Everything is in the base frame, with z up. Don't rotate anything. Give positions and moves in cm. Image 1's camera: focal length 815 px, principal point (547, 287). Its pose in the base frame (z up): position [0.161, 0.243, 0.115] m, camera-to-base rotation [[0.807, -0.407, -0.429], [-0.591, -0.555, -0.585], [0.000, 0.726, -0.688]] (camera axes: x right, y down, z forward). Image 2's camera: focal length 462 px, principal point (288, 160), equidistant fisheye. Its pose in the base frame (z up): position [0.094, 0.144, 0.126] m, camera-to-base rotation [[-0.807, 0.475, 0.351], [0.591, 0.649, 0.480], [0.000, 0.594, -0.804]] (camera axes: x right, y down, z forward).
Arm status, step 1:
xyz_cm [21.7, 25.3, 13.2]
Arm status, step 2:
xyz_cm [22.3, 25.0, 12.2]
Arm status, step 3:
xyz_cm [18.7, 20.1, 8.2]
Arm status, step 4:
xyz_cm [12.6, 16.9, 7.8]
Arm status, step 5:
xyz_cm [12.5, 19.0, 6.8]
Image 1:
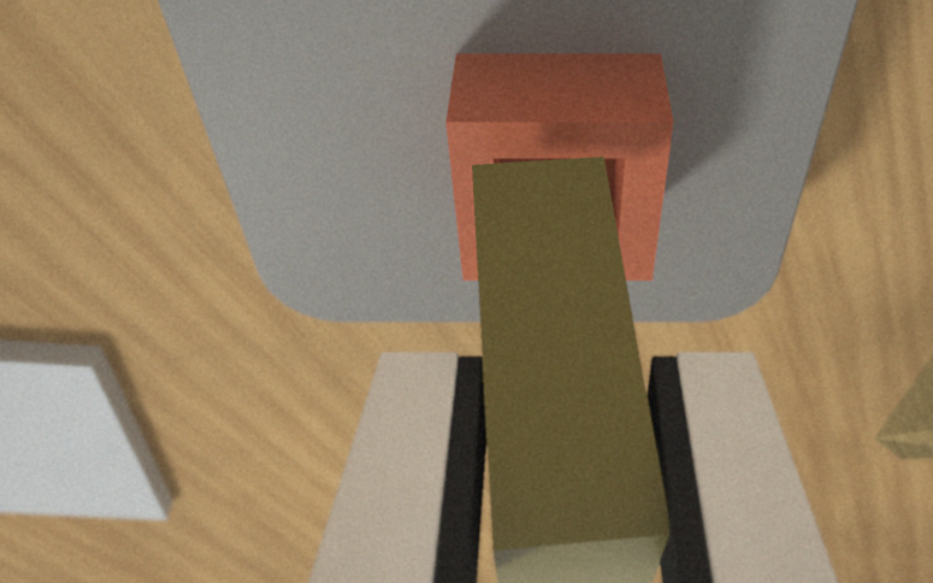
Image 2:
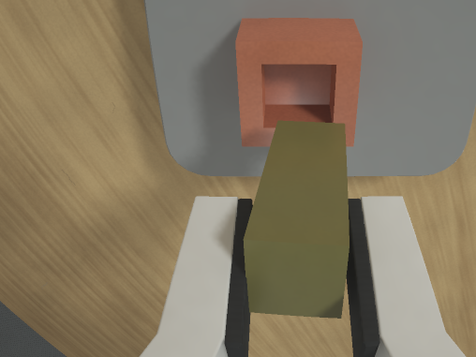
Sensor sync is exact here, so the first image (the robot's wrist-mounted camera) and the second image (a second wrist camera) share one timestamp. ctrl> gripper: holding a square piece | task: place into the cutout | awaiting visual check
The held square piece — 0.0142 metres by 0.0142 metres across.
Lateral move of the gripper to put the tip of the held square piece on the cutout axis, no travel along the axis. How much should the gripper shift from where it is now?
[-0.3, -0.8, 0.0]

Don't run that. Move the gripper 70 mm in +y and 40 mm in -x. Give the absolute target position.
[8.5, 26.0, 6.8]
